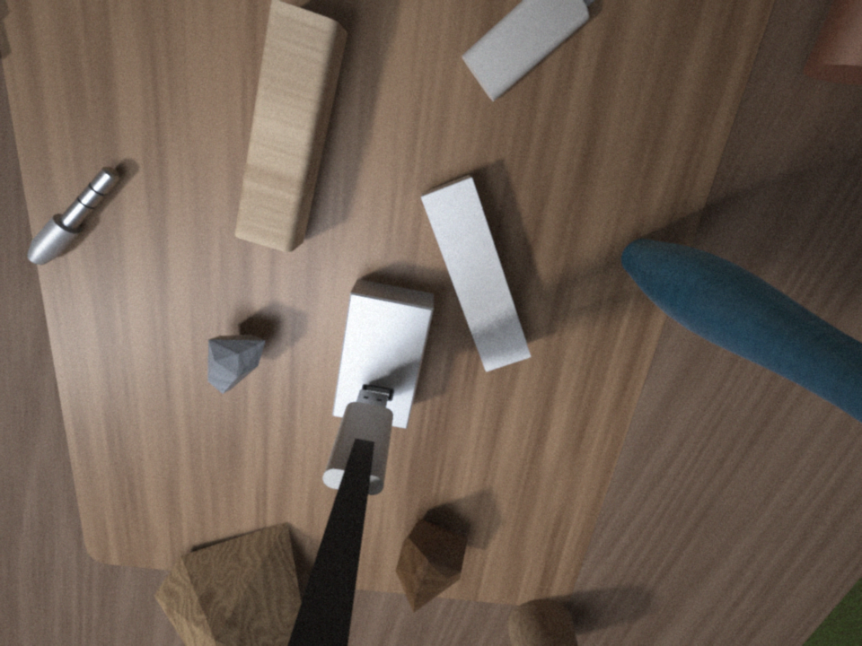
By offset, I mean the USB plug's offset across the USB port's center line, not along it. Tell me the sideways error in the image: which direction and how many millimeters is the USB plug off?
Left, 1 mm
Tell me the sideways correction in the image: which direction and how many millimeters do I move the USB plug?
Right, 1 mm
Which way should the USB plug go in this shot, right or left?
It should go right.
